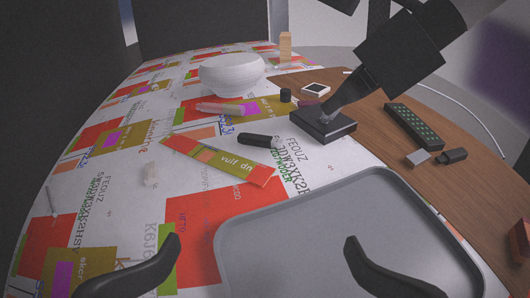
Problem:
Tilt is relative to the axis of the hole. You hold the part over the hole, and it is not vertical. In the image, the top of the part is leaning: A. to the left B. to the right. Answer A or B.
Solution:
B

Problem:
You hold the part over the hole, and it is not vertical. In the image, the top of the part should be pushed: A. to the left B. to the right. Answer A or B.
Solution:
A
